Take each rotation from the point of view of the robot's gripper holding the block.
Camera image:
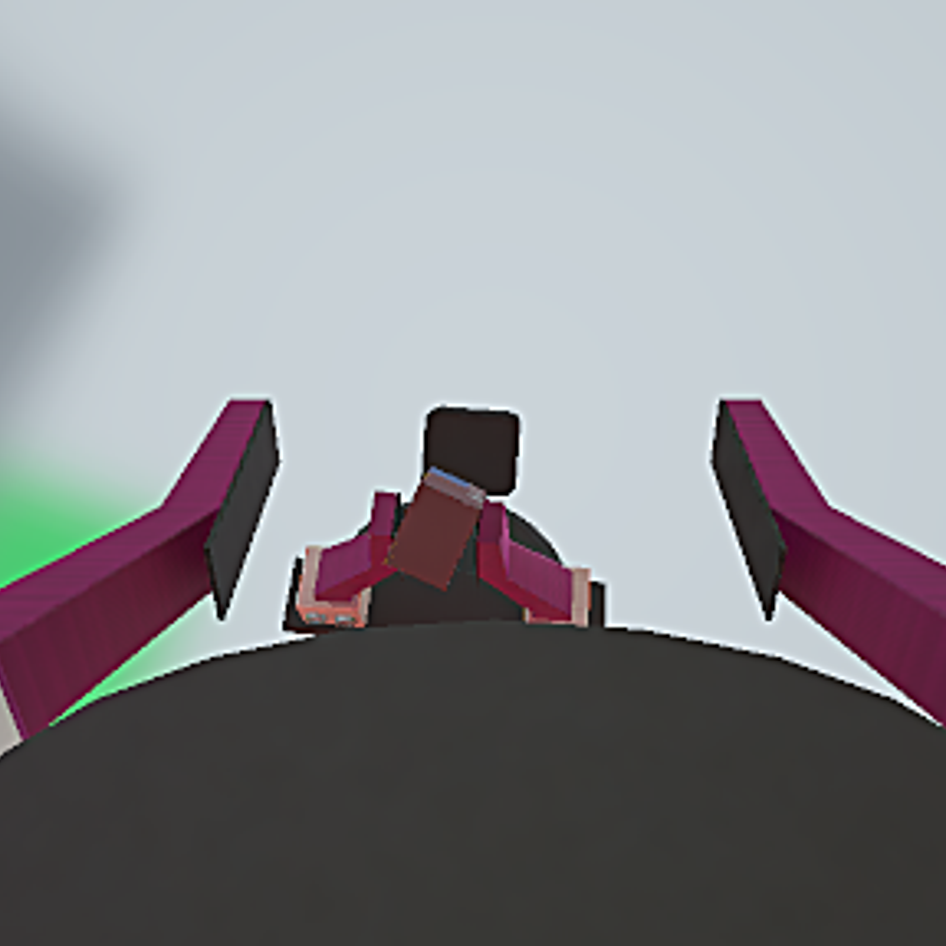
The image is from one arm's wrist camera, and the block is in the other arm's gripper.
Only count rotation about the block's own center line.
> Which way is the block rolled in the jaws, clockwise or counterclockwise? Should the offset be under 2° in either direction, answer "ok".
Counterclockwise
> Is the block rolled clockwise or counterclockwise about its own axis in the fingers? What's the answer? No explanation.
Counterclockwise
